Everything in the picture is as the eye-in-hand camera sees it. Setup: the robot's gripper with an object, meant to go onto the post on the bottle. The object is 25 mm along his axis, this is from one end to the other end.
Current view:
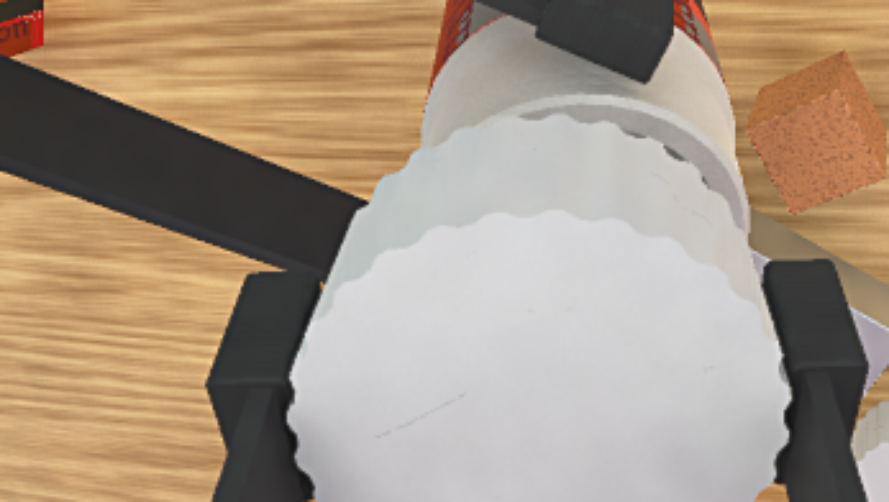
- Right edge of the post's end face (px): [743, 235]
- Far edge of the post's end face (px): [584, 352]
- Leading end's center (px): [547, 304]
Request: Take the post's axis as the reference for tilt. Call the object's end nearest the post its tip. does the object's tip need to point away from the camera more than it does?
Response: no
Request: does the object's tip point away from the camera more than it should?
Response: yes
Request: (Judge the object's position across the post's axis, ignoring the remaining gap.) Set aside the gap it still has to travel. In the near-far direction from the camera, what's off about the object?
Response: It's too near the camera.
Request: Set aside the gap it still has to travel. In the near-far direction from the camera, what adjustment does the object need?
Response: Move it farther from the camera.
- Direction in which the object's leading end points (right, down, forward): [-0.03, -0.40, 0.92]
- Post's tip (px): [583, 239]
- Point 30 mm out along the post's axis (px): [589, 385]
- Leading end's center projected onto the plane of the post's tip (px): [547, 223]
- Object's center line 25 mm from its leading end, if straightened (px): [546, 450]
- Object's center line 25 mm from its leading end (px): [542, 426]
